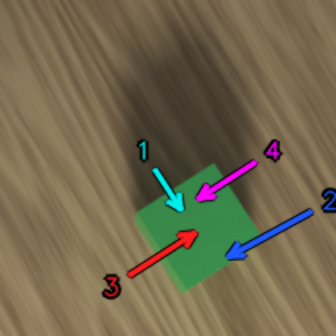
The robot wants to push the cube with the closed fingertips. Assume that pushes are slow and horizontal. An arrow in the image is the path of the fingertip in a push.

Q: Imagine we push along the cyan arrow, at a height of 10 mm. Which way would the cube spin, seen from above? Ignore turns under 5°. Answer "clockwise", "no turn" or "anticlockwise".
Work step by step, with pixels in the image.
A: The push goes from [155, 170] to [180, 209].
In the image, it goes mostly down.
The center of mass is at [197, 230].
The push's line passes through the center of mass.
Pushing down, through the center of mass, slides it with almost no turn.
Answer: no turn
